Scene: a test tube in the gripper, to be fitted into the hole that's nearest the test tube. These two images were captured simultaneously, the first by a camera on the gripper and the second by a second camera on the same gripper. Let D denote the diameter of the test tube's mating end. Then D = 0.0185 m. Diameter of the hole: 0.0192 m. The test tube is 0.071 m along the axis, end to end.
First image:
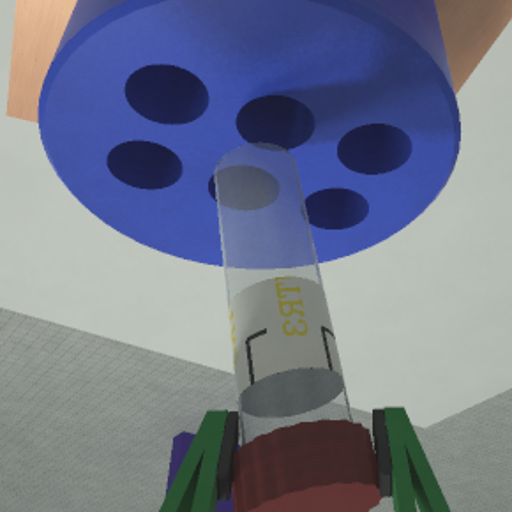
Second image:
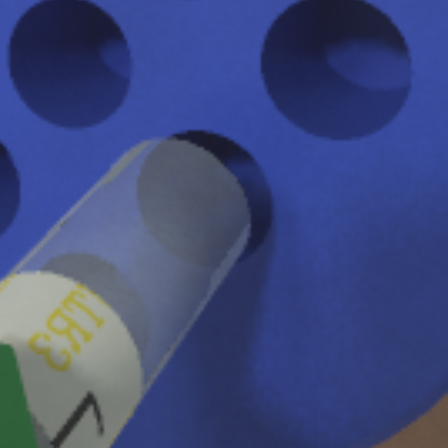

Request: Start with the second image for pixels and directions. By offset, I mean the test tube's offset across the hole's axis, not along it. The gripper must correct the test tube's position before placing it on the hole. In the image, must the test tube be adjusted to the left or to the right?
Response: To the left
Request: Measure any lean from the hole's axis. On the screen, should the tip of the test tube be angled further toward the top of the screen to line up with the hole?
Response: No
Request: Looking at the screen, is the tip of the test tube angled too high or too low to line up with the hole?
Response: Too high
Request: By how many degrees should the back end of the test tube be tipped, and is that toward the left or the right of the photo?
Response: 3°, toward the right.
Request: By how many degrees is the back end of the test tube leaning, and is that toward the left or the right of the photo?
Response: 3°, toward the left.
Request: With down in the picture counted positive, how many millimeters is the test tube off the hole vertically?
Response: -3.8 mm
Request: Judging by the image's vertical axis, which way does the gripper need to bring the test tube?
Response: Down
